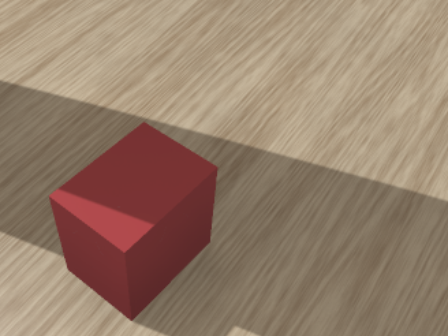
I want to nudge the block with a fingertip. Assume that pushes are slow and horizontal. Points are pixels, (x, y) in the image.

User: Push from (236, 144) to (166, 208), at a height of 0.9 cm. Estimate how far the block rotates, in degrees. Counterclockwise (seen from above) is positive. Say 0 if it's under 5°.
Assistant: 0
